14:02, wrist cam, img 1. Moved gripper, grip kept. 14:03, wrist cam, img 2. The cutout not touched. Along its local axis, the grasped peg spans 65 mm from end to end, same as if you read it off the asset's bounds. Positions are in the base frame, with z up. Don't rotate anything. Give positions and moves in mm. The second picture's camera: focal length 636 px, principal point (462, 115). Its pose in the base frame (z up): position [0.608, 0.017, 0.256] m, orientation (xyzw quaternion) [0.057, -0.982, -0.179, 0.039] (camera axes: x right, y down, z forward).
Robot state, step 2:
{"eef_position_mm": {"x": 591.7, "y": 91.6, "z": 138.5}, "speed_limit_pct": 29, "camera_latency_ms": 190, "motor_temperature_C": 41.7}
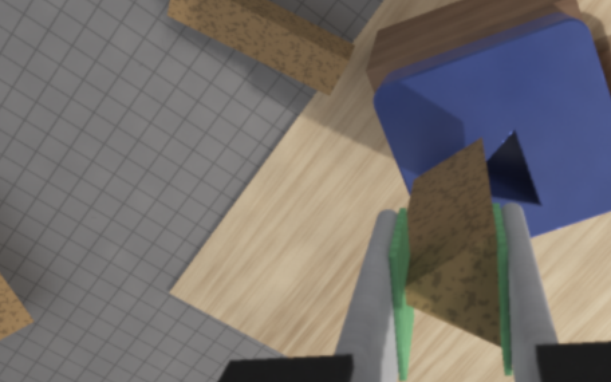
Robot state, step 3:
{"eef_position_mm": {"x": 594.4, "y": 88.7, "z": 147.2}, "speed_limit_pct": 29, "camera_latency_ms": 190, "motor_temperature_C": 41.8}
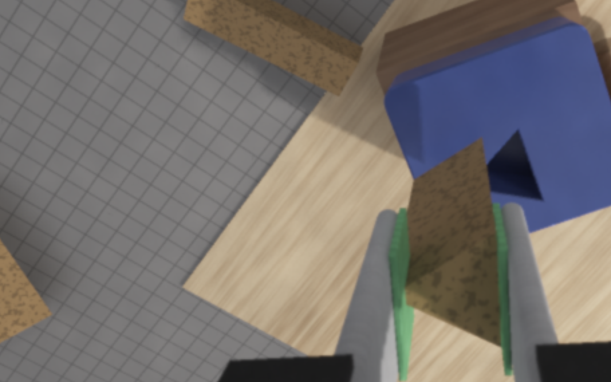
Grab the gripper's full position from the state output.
{"x": 594.4, "y": 88.7, "z": 147.2}
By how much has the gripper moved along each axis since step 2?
{"x": 2.7, "y": -2.9, "z": 8.7}
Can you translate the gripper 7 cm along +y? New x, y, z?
{"x": 594.4, "y": 158.7, "z": 147.2}
